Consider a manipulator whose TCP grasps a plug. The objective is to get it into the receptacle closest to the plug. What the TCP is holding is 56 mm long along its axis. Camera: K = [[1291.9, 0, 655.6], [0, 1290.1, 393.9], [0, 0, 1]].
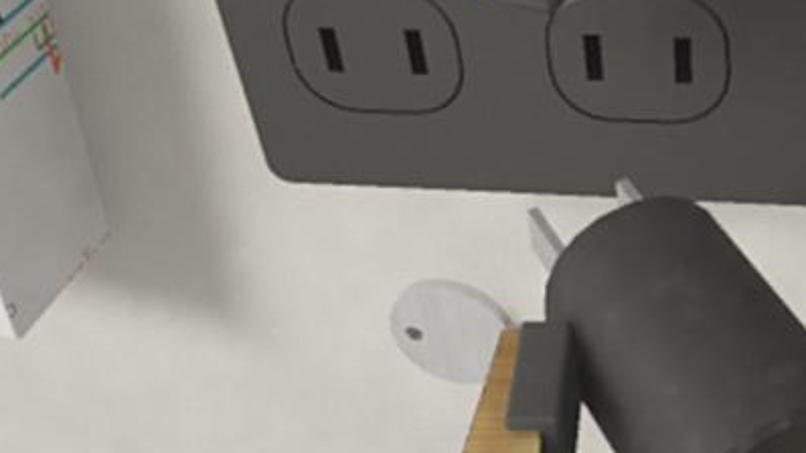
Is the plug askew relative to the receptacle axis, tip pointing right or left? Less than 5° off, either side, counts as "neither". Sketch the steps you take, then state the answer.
Tip at [578, 211]
30 mm back along its center line: [680, 352]
If it were straight, that would be at [530, 368]
The difference has a component of 139.0 px right
At about 8.59 px/mm, that's 139.0 / 8.59 = 16.2 mm
Its back end leans asin(16.2 / 30) = 33° that way, so its tip points left
=> left

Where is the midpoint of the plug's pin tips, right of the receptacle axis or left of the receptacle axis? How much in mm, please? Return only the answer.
left, 2.0 mm

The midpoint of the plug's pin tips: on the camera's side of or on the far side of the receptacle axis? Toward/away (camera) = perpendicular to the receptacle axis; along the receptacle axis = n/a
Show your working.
Tip at [578, 211], receptacle at [637, 59]
Gap along the axis ≈ 24.6 mm
Pushed straight in, it lands at [608, 109]
Its miss has a component of 56.1 px away from the camera
Scale that way ≈ 6.01 px/mm
Offset = 56.1 / 6.01 = 9.3 mm
=> far side
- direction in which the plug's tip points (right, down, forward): [-0.44, -0.64, 0.63]
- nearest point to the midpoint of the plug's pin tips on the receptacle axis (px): [608, 160]
